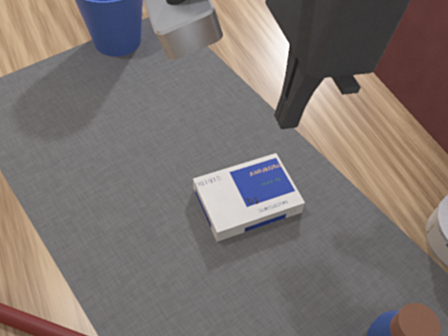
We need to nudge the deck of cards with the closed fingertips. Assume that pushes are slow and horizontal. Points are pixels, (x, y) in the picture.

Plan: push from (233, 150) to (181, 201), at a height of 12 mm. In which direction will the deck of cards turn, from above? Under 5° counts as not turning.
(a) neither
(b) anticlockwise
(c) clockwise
b
